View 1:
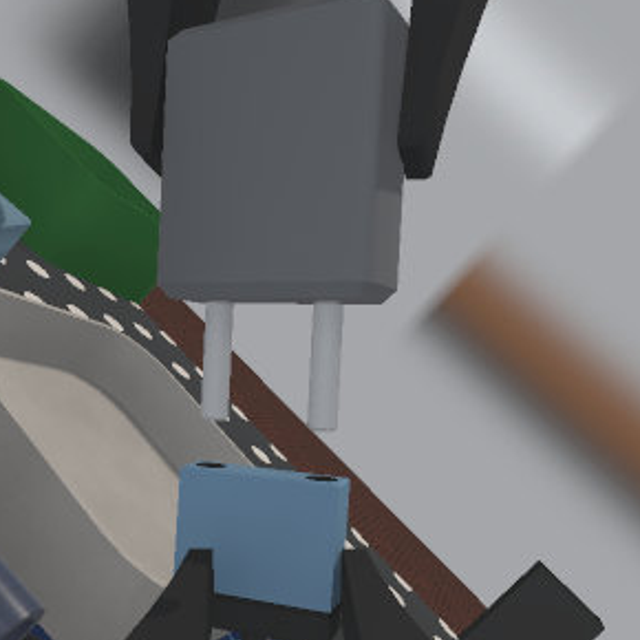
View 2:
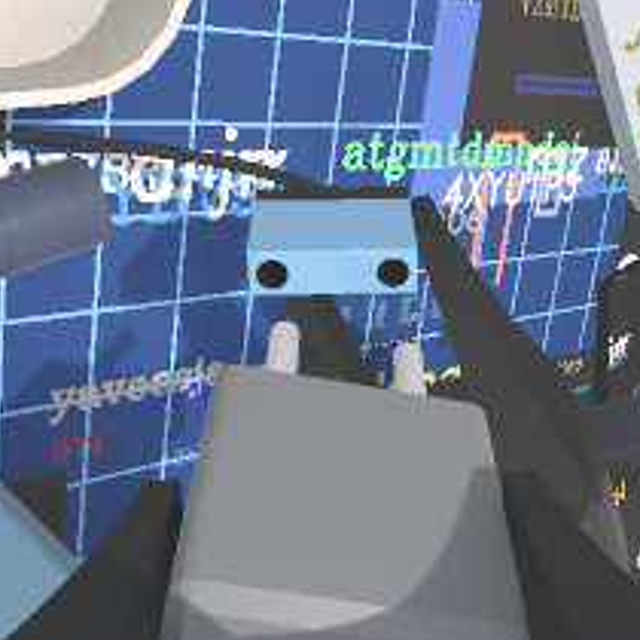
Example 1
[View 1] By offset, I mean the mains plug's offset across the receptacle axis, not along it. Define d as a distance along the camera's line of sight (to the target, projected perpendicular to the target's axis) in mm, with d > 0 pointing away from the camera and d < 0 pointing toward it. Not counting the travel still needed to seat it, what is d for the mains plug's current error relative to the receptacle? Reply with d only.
-7.7
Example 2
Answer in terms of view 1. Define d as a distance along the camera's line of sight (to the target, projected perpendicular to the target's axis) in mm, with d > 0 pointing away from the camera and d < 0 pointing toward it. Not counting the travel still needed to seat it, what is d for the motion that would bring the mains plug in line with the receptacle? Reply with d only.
7.7
